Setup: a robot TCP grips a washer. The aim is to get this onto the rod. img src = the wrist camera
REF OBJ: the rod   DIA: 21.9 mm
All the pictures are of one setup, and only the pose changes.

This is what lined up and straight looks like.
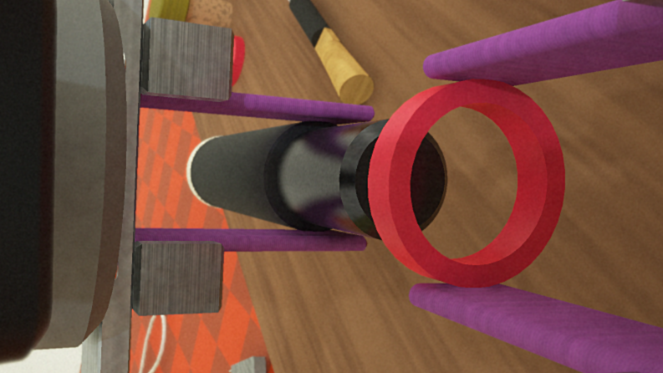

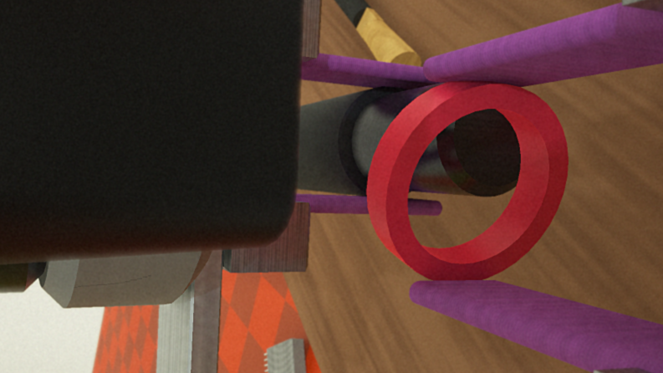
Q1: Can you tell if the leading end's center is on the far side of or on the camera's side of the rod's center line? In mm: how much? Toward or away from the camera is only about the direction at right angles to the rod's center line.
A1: 16.4 mm to the camera's side

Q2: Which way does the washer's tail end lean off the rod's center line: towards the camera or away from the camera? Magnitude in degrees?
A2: 1.0 degrees towards

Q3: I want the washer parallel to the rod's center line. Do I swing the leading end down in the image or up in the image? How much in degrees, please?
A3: 14.9 degrees down

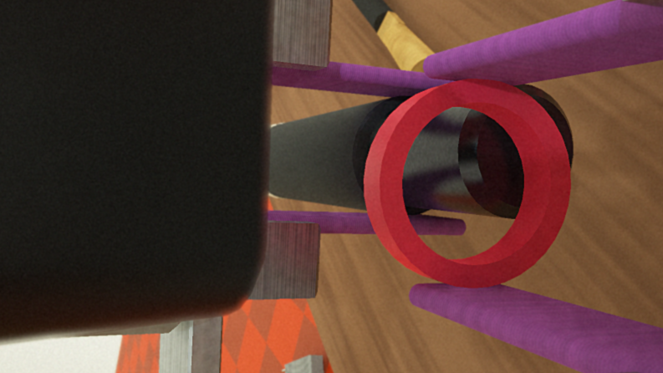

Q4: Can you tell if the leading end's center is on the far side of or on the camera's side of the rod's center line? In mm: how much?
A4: 13.3 mm to the camera's side

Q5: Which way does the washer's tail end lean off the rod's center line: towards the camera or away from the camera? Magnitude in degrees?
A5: 4.0 degrees towards

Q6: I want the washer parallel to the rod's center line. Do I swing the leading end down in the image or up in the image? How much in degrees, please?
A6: 0.7 degrees up

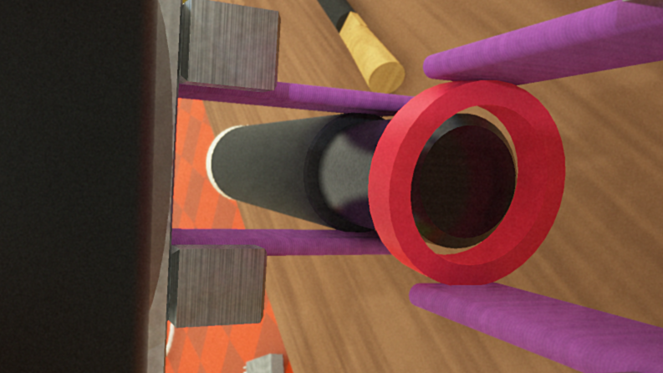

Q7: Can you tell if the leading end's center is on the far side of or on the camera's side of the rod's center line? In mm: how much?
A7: 4.7 mm to the camera's side

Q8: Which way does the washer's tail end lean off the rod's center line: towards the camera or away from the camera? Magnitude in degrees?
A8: 0.9 degrees away

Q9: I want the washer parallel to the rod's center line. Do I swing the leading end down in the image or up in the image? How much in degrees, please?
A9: 5.4 degrees down
